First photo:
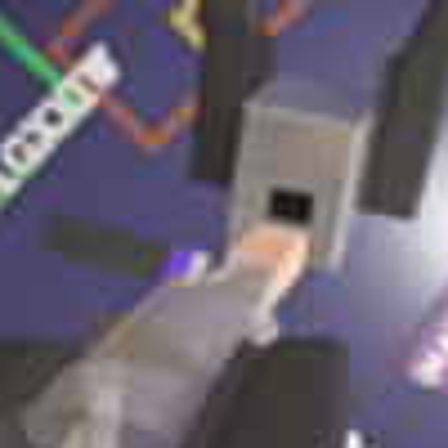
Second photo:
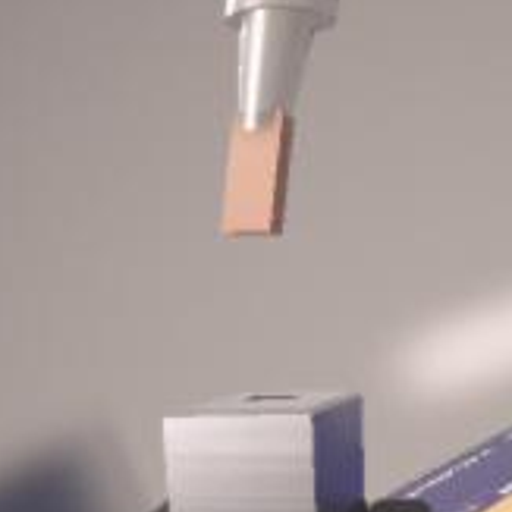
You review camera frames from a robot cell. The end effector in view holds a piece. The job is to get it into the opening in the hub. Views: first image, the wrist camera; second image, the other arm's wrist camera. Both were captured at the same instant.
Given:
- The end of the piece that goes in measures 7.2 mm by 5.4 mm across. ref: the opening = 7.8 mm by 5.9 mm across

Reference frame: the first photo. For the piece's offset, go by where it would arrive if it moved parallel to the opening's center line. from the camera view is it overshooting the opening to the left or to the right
to the right
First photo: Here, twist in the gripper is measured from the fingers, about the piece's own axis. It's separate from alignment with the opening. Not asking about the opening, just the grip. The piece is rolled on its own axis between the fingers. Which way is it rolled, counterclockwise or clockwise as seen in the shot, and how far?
Clockwise, 12°
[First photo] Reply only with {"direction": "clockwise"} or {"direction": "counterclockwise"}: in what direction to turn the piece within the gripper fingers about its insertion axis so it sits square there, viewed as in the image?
{"direction": "counterclockwise"}
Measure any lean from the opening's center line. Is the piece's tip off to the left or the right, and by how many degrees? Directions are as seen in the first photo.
The right, 4°
